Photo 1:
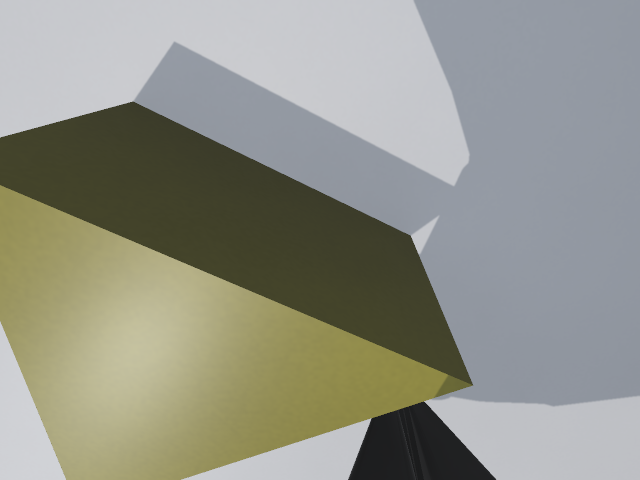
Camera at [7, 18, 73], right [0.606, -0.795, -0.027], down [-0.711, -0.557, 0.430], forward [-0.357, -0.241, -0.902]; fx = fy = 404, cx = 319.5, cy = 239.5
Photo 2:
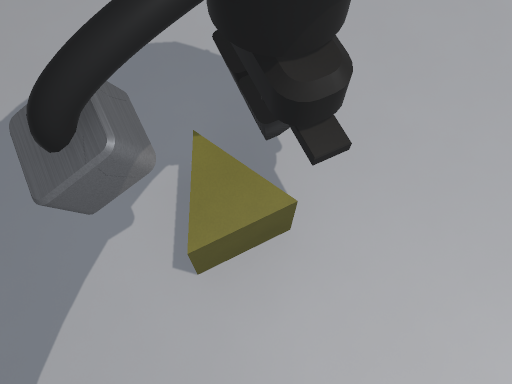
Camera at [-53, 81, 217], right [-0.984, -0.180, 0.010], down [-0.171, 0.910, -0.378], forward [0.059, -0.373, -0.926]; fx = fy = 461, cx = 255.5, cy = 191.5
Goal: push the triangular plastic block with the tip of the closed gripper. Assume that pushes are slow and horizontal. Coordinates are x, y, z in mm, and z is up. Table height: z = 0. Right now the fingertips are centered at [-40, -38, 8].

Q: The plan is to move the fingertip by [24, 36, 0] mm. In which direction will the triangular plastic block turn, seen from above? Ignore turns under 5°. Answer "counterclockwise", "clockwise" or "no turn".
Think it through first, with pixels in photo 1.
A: The push goes from [399, 410] to [336, 241].
In photo 1, it goes mostly up.
The center of mass is at [215, 286]. Projected to the push's height, it's at [232, 252].
The push's line passes right of the center of mass.
Pushing up, right of the center of mass, turns it counterclockwise.
Answer: counterclockwise

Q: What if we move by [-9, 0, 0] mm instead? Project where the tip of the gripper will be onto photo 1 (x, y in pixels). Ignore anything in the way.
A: [372, 433]
